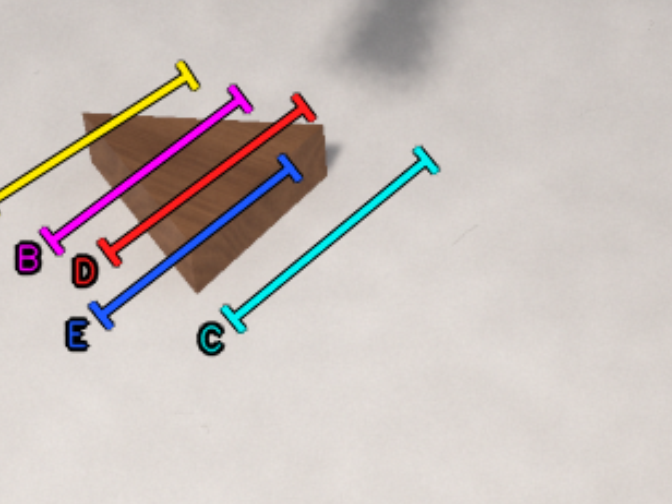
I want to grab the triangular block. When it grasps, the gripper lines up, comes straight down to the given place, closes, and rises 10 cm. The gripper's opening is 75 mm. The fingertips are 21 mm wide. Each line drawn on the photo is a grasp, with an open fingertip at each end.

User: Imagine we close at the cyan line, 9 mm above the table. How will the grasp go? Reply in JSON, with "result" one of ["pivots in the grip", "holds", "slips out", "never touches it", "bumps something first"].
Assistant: {"result": "never touches it"}
